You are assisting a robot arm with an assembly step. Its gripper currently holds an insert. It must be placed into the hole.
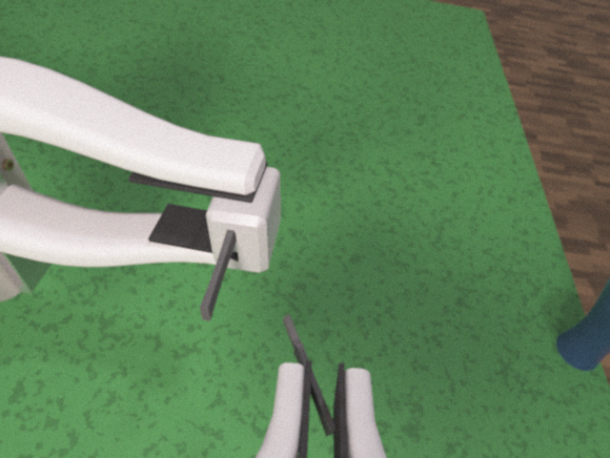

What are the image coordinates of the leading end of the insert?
[286, 318]

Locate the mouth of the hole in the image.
[233, 256]

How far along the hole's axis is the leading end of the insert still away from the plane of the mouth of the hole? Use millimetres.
7.3 mm

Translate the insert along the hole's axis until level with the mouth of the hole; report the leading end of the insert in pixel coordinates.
[290, 299]

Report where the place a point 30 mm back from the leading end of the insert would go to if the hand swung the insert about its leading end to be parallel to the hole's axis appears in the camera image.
[267, 409]

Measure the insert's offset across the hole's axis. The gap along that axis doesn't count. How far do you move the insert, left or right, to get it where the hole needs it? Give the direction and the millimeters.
20.7 mm left

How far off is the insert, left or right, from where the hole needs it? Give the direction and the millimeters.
20.7 mm right

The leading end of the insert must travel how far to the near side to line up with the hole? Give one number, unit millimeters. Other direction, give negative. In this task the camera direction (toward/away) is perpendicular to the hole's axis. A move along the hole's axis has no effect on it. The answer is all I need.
15.6

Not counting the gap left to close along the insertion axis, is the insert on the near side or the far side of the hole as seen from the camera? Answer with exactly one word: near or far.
far

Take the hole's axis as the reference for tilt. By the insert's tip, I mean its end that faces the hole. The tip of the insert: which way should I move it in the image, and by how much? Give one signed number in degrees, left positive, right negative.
-30°

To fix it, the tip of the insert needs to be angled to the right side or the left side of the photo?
It needs to be angled to the right side.

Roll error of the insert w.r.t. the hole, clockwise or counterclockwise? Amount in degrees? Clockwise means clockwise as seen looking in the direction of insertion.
Can't tell exactly from this view: somewhere between 25 degrees clockwise and 5 degrees counterclockwise. I'd look again from closer, or from another side.
